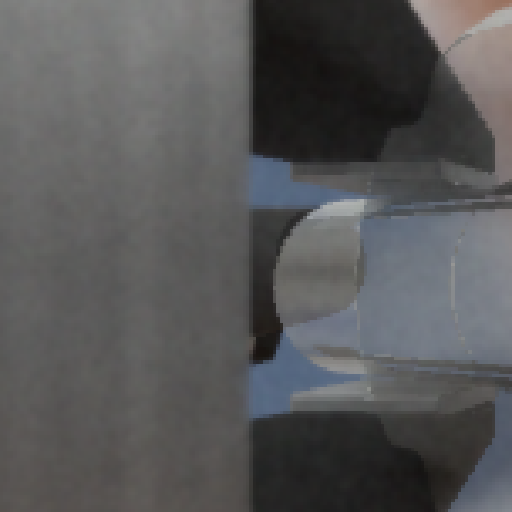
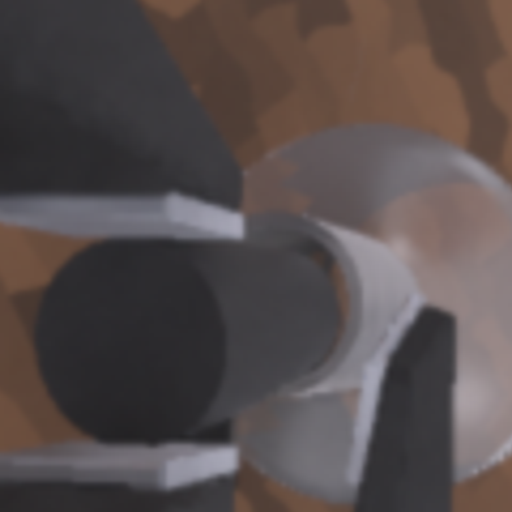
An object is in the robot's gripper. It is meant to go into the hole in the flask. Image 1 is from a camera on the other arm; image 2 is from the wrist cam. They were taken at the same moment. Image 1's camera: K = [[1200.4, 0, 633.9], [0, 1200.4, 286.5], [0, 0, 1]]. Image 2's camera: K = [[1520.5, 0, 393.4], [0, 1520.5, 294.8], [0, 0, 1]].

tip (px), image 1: (322, 261)
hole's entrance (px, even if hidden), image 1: (353, 287)
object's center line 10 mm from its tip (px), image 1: (273, 268)
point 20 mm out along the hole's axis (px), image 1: (272, 287)
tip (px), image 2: (280, 313)
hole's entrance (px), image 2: (272, 304)
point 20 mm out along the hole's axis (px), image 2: (212, 297)
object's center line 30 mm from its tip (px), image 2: (142, 340)
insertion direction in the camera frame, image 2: [0.20, 0.04, 0.98]
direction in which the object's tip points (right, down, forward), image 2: [0.31, -0.07, 0.95]
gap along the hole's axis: 7 mm
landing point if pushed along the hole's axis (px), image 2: (298, 314)
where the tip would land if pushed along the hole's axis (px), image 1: (352, 260)

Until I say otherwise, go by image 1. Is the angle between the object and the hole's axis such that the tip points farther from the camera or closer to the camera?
farther

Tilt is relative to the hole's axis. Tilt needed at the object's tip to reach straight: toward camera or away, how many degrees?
Toward, 8°

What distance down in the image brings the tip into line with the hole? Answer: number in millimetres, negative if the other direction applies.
3

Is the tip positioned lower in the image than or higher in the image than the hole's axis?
higher

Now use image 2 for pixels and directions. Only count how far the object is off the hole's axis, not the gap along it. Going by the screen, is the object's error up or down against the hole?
The error is down on the screen.

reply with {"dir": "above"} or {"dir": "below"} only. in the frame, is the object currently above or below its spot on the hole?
{"dir": "below"}

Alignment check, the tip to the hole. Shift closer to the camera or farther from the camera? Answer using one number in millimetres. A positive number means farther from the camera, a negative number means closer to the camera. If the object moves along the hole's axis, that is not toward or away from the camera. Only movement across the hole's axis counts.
3

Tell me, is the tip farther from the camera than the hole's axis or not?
no
